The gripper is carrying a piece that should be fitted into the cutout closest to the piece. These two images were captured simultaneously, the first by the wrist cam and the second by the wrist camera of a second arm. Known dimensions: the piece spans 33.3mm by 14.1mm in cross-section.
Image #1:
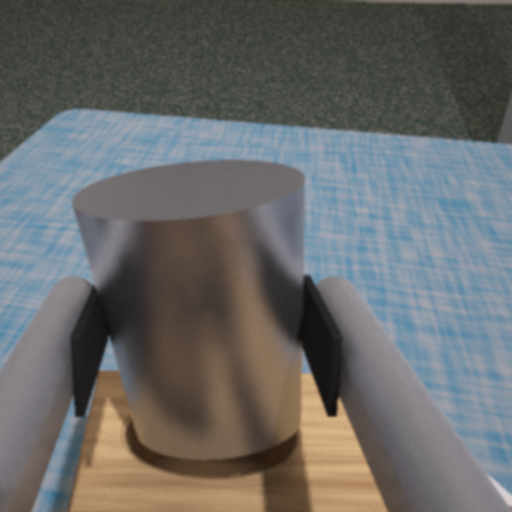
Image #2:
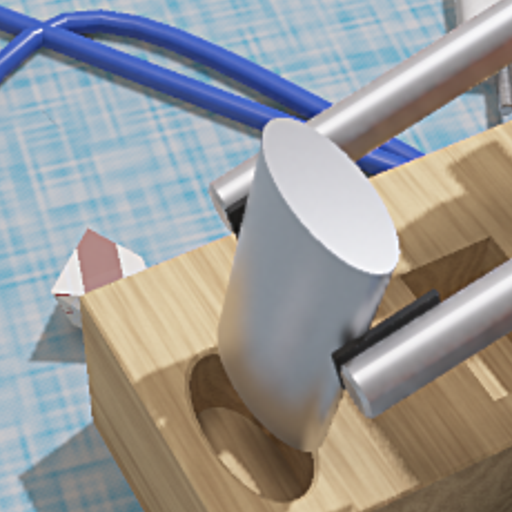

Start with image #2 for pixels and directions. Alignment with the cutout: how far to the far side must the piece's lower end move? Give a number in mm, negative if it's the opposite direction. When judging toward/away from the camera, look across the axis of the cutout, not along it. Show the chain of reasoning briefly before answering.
Image #2: tip at (270, 381), cutout at (250, 422)
Image #1: tip at (218, 423), cutout at (211, 431)
Let g be the gap along the axis, d the offset away from image #2's camera, and s the offset to the right in image #2
s ≈ 3.2 mm
In image #2 it looks 8.0 mm out along the axis: 0.54 g + 0.84 d - 0.01 s = 8.0
In image #1 it looks 1.6 mm out along the axis: 0.57 g - 0.42 d - 0.71 s = 1.6
Solving: g = 9.4 mm, d = 3.5 mm
Answer: -3.5
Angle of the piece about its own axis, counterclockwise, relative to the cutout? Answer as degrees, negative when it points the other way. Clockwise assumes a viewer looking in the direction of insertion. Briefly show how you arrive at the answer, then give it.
Across its tip, its midline runs from (227, 317) to (315, 448)
Matched to the cutout, that would run from (230, 316) to (312, 449)
So it's rolled about 3° counterclockwise
Answer: 3
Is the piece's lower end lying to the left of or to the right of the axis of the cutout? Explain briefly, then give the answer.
Tip at (270, 381), cutout at (250, 422)
Gap along the axis ≈ 9.4 mm
Pushed straight in, it lands at (268, 408)
Its miss has a component of 16.3 px right
Scale that way ≈ 5.12 px/mm
Offset = 16.3 / 5.12 = 3.2 mm
Answer: Right
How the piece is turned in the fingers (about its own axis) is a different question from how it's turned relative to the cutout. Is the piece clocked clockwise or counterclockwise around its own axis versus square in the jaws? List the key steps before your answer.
Across its tip, its midline runs from (227, 317) to (315, 448)
Square in the fingers, that would run from (229, 316) to (313, 449)
So it's rolled about 2° counterclockwise
Answer: Counterclockwise
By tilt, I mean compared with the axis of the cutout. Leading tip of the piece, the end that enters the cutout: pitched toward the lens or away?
Away
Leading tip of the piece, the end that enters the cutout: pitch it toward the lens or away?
Toward the lens
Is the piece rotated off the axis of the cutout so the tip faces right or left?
Left
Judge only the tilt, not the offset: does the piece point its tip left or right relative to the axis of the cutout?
Left
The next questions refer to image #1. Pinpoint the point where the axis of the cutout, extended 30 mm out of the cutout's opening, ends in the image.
(213, 330)
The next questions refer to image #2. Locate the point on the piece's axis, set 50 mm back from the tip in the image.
(320, 222)
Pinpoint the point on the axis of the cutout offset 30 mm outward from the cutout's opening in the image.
(256, 331)
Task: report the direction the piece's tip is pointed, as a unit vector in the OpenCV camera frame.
[-0.09, 0.50, 0.86]
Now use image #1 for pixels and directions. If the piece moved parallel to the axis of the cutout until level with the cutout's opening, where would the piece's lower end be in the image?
(217, 452)
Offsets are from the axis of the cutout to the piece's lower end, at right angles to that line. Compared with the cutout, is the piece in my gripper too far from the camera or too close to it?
It's too close to the camera.
